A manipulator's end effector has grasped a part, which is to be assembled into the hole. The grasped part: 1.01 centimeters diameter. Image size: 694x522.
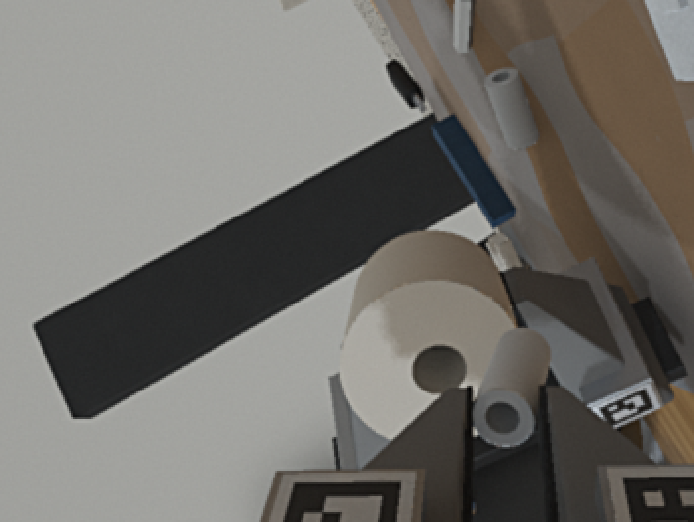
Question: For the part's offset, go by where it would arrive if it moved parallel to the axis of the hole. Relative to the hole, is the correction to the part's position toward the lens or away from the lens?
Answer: Away from the lens

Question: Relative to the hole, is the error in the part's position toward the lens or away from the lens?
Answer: Toward the lens

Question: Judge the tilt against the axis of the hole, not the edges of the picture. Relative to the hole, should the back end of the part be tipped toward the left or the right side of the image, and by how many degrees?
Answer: Toward the right side, 16 degrees

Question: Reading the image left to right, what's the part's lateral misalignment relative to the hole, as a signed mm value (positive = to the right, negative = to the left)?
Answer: +16.2 mm

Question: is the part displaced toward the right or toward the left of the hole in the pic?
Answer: toward the right

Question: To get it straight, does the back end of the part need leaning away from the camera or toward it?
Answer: Away from the camera
